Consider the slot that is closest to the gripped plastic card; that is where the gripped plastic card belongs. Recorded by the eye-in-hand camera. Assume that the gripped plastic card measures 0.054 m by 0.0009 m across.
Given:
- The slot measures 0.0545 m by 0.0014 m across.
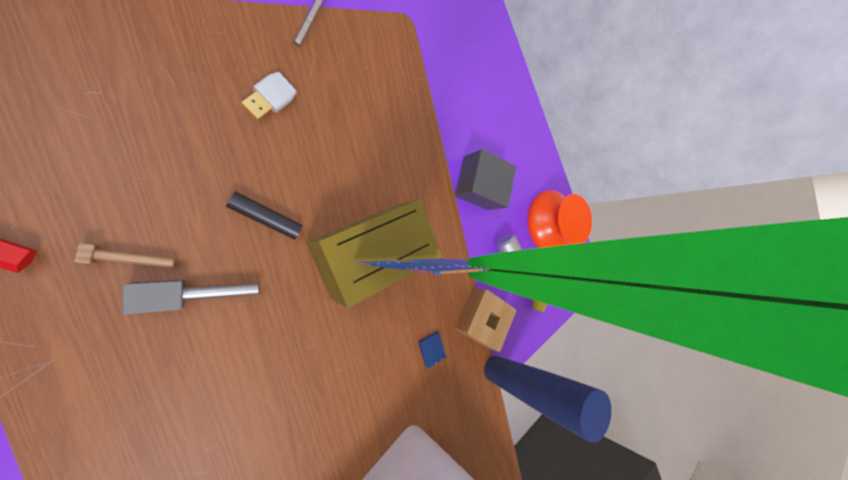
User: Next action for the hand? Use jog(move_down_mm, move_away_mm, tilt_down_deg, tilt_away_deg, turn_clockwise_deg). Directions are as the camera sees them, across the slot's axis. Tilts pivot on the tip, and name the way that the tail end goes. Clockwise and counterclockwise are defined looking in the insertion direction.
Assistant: jog(1.1, -1.9, 0, 0, -22)
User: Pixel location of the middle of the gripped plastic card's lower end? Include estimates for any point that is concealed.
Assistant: (398, 260)
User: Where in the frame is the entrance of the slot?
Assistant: (393, 262)
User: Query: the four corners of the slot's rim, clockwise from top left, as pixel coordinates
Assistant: (354, 280), (427, 243), (428, 245), (355, 282)
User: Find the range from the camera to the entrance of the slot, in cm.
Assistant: 20.4 cm
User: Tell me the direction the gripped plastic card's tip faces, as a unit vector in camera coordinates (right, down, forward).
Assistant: [-0.49, 0.04, 0.87]
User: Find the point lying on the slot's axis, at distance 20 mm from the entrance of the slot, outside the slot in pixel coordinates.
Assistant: (408, 263)
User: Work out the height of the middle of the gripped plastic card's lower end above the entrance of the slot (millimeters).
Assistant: 2 mm
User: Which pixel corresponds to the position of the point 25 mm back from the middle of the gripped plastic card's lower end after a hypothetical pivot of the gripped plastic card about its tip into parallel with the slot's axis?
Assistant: (418, 262)
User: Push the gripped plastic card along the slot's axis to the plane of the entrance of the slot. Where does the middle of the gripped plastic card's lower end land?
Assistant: (396, 260)
